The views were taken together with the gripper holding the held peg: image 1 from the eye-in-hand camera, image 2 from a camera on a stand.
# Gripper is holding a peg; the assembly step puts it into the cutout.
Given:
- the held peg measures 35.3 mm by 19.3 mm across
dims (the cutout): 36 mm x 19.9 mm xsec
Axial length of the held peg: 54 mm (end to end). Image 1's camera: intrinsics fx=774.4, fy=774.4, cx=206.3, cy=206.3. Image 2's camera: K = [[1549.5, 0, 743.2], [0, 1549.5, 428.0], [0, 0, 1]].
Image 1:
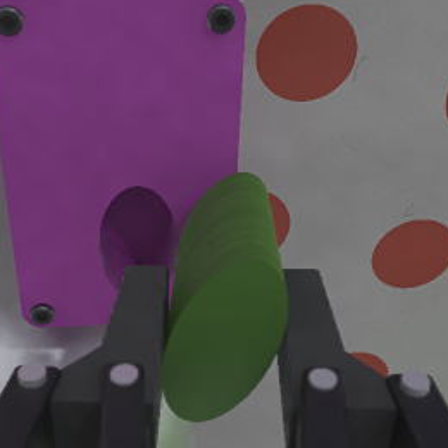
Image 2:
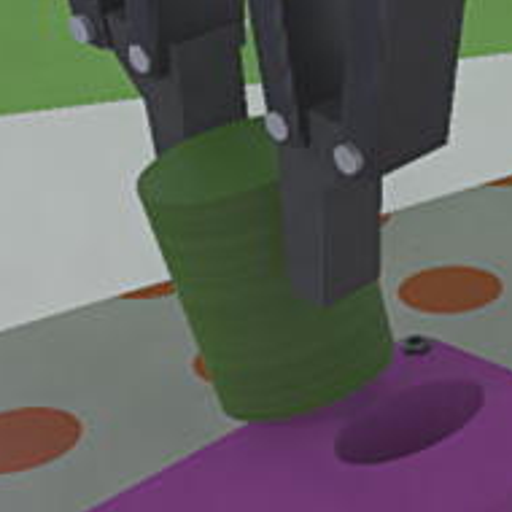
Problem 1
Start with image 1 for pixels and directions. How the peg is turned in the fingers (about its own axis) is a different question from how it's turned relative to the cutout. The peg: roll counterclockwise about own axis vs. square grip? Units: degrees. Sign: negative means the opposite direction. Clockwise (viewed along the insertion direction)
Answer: -23.6
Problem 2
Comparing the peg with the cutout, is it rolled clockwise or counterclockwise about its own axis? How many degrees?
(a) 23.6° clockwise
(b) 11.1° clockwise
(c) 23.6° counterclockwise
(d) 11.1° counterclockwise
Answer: a
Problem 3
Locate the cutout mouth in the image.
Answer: (138, 246)
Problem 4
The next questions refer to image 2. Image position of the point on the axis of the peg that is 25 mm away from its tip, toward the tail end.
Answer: (279, 280)
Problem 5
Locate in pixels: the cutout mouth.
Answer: (411, 419)
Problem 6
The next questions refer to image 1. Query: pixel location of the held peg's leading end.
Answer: (222, 236)
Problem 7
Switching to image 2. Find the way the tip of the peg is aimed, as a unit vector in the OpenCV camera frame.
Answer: [0.01, 0.66, 0.75]
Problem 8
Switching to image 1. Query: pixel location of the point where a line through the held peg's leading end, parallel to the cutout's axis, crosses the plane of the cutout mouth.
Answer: (219, 222)
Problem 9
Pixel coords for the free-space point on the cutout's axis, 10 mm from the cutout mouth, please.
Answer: (139, 270)
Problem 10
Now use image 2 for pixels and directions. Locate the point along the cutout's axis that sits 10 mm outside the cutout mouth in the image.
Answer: (406, 375)
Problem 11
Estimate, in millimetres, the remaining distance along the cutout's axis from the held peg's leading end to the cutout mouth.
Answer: 6 mm
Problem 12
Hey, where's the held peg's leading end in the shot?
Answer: (309, 374)
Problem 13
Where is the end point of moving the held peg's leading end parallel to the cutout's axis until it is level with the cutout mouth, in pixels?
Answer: (313, 400)
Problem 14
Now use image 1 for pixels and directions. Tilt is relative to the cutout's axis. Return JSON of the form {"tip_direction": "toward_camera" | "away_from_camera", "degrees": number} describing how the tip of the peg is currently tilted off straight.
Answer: {"tip_direction": "away_from_camera", "degrees": 14.8}
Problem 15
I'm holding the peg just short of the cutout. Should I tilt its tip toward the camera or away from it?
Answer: Toward the camera.
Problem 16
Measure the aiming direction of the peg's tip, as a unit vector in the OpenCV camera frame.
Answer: [0.01, -0.33, 0.94]
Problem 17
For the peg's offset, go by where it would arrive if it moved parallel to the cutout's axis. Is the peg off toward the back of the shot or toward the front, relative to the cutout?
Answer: Toward the front
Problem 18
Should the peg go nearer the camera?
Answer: No
